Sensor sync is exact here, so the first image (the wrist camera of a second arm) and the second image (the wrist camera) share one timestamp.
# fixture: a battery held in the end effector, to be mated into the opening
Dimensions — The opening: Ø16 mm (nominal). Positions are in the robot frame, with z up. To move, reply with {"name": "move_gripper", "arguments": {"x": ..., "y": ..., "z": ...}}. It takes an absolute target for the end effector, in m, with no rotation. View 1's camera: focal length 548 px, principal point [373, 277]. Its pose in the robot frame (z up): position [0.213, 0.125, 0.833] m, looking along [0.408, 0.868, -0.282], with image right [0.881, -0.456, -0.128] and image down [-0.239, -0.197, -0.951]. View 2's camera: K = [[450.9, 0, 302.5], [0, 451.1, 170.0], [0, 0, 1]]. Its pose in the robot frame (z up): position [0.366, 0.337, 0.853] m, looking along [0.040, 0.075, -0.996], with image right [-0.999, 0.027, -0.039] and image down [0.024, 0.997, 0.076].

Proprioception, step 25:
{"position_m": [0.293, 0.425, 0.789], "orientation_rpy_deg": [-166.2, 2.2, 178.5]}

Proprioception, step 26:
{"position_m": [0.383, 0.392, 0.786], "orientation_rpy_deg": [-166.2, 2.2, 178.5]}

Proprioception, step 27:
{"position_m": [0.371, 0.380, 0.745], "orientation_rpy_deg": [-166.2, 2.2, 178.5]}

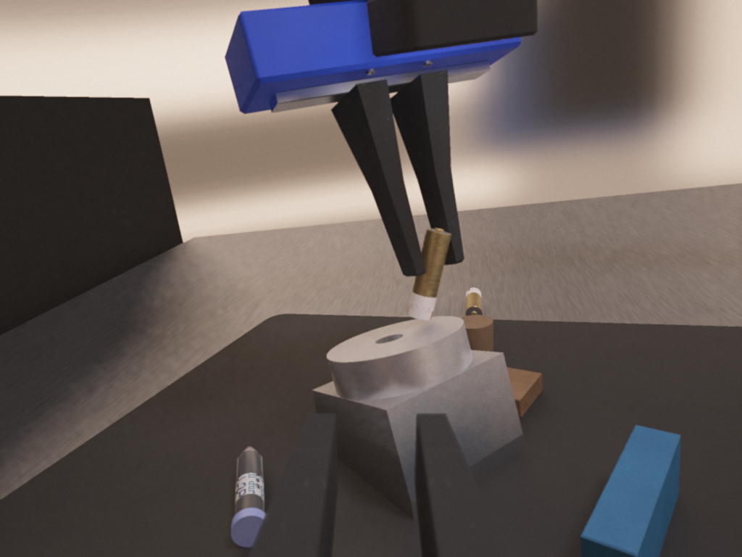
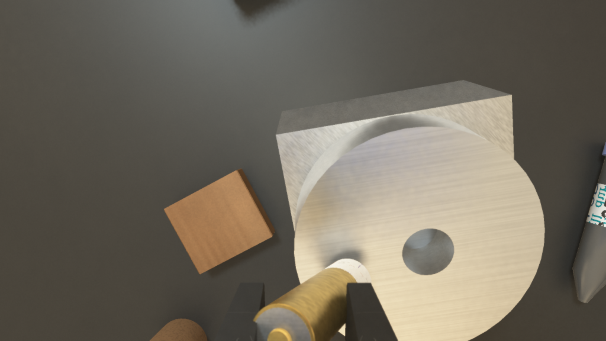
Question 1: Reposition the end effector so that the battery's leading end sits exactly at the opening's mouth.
{"name": "move_gripper", "arguments": {"x": 0.346, "y": 0.372, "z": 0.741}}
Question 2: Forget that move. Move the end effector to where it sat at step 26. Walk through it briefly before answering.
Now at [0.371, 0.380, 0.745]
Move by [0.012, 0.012, 0.041]
x: 0.371 + 0.012 = 0.383
y: 0.380 + 0.012 = 0.392
z: 0.745 + 0.041 = 0.786
So: {"name": "move_gripper", "arguments": {"x": 0.383, "y": 0.392, "z": 0.786}}
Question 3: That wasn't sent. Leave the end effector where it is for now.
{"name": "move_gripper", "arguments": {"x": 0.371, "y": 0.380, "z": 0.745}}
